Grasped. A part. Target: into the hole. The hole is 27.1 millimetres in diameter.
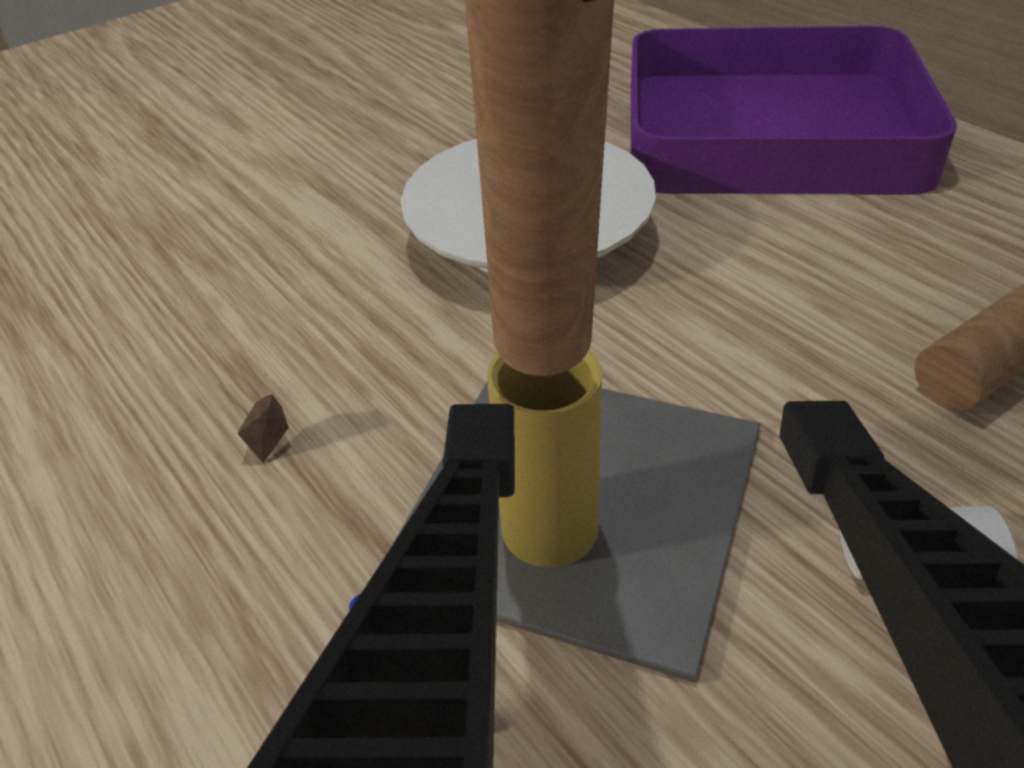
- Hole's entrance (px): [544, 373]
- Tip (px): [542, 335]
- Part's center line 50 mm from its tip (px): [541, 201]
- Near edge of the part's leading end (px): [543, 375]
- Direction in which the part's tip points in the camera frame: [0.03, 0.56, 0.83]
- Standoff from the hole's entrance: 15.0 mm
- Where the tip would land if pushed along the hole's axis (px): [544, 376]
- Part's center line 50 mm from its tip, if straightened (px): [536, 171]
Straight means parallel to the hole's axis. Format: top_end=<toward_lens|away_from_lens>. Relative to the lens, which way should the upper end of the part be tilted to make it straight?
top_end=away_from_lens
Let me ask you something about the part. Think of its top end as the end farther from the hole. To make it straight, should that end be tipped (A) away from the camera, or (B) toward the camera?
A
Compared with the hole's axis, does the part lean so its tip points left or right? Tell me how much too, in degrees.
Left, 1.0 deg
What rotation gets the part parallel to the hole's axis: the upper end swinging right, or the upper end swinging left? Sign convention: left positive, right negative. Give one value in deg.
1.0
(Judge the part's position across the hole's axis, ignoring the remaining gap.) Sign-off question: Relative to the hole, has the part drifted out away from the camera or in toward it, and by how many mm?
In toward the camera, 1.2 mm
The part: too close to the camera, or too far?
Too close
